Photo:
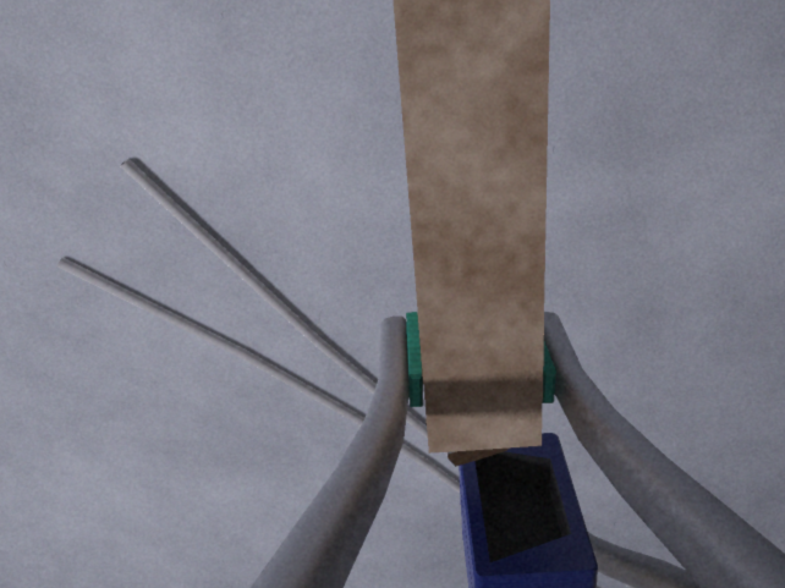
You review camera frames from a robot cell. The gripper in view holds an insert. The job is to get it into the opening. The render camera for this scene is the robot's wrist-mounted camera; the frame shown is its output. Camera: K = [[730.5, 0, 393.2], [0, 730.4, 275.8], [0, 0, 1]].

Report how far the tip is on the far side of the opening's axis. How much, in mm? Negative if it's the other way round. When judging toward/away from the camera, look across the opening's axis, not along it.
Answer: +3.9
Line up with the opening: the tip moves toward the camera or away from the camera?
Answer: Toward
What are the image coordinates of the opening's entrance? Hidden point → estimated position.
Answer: [520, 496]
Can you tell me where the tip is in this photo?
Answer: [476, 427]
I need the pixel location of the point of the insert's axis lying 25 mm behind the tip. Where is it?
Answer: [471, 295]
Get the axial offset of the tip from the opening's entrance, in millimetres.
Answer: 11.2
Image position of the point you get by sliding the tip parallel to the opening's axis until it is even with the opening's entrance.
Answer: [478, 478]
